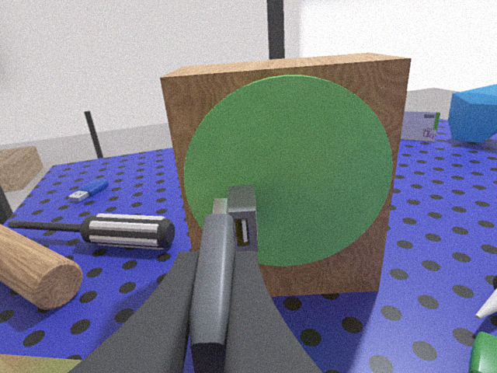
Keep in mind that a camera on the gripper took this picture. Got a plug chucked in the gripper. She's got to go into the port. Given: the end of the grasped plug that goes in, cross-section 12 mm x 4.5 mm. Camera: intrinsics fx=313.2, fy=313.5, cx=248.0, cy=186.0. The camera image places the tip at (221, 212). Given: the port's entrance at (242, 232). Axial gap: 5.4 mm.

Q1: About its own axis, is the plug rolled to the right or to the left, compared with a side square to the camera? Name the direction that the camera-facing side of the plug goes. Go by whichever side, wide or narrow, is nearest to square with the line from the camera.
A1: left
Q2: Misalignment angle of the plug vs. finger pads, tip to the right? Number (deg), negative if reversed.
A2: -1
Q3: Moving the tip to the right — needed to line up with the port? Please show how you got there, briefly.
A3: Tip at (221, 212), port at (242, 232)
Gap along the axis ≈ 5.4 mm
Pushed straight in, it lands at (223, 204)
Its miss has a component of 21.7 px to the left
Scale that way ≈ 2.68 px/mm
Offset = 21.7 / 2.68 = 8.1 mm
So: yes
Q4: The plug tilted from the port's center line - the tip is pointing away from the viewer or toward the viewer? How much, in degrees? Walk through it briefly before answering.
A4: If it were straight, the plug would be seen about 31° from end-on
It's seen about 35° from end-on
Its rear end leans 35 - 31 = 4° away from the viewer, so its tip points toward the viewer
So: toward, 4°
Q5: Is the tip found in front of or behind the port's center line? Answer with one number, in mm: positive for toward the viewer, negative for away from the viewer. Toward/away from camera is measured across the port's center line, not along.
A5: 11.5
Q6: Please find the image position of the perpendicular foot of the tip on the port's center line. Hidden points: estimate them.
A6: (241, 241)
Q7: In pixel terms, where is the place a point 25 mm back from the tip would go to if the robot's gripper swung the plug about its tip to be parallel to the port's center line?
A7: (214, 258)
